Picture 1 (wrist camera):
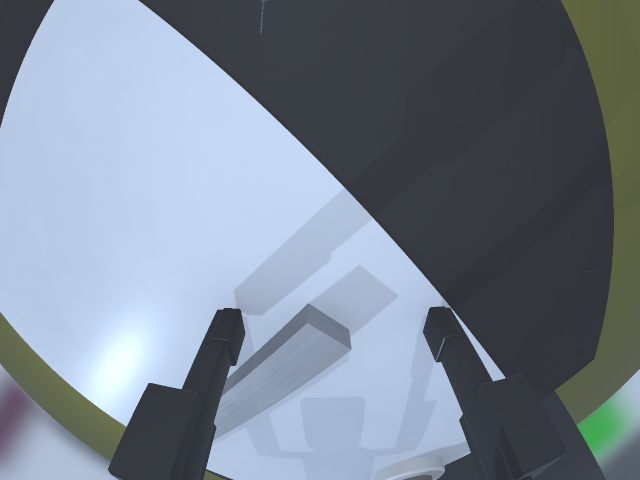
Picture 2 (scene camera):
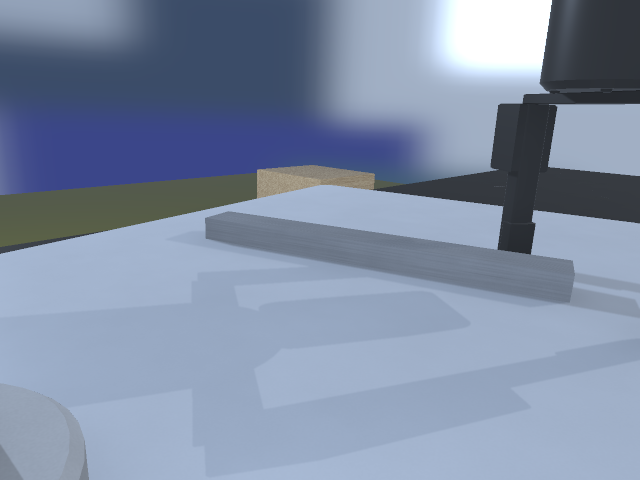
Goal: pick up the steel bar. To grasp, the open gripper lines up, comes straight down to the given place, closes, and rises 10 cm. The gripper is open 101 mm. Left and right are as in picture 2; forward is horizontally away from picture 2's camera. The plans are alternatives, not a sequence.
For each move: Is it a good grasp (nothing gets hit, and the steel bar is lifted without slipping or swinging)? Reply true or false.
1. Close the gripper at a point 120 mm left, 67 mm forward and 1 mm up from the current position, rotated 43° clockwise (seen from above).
true
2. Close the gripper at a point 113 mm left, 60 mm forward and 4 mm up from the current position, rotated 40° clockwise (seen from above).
true
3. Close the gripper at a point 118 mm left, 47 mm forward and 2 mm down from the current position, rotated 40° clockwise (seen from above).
true
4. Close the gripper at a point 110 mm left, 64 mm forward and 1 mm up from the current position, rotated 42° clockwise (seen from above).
true
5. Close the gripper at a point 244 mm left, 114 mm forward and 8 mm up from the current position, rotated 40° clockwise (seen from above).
false
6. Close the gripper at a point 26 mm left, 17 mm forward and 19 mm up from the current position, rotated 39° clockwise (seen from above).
false
